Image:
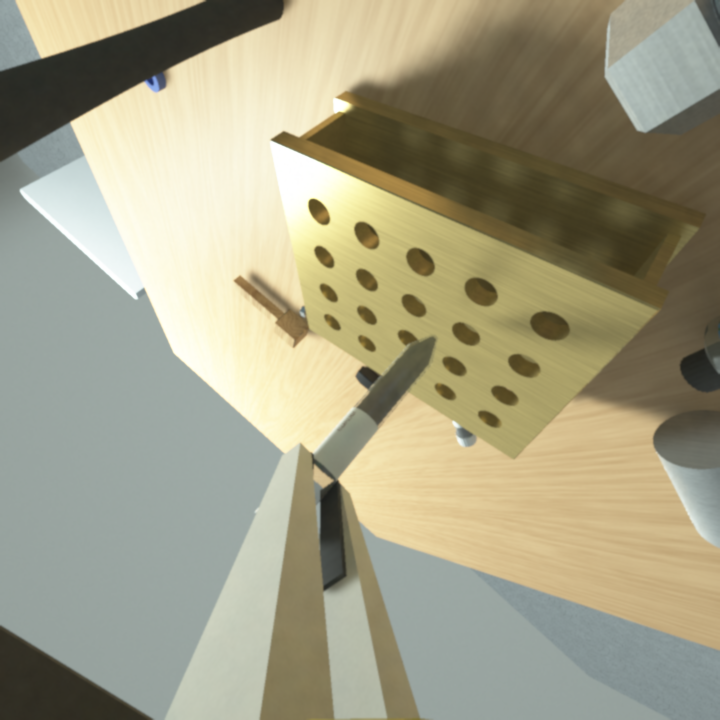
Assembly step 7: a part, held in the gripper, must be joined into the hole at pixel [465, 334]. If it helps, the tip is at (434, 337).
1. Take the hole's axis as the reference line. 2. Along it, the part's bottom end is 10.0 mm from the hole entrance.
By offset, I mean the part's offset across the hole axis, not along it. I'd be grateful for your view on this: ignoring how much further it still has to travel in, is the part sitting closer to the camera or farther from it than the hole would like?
closer
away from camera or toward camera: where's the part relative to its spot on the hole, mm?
toward camera, 2 mm
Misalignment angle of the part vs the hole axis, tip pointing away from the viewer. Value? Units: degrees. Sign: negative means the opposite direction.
-1
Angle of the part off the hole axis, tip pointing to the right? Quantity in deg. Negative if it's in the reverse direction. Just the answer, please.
1
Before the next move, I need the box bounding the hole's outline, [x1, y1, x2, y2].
[451, 322, 480, 345]
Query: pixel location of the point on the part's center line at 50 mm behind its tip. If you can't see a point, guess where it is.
(334, 455)
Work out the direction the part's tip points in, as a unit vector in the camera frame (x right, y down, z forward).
[0.63, -0.67, 0.39]
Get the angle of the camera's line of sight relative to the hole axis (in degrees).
53 deg
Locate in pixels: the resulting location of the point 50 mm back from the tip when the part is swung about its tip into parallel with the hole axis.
(337, 456)
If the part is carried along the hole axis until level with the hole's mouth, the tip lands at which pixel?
(450, 317)
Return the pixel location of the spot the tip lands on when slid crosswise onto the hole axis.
(450, 354)
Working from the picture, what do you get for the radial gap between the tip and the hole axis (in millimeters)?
8 mm
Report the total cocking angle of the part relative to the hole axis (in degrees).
1 deg
